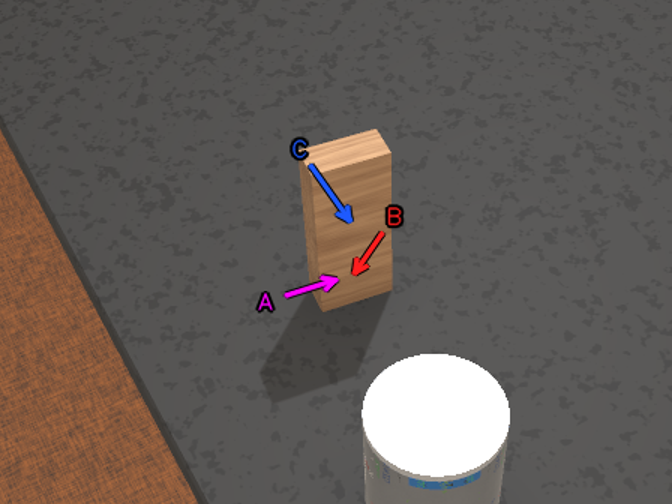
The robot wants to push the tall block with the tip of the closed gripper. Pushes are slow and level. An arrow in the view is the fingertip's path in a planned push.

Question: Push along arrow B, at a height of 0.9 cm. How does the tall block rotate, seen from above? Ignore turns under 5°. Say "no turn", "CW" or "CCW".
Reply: CW
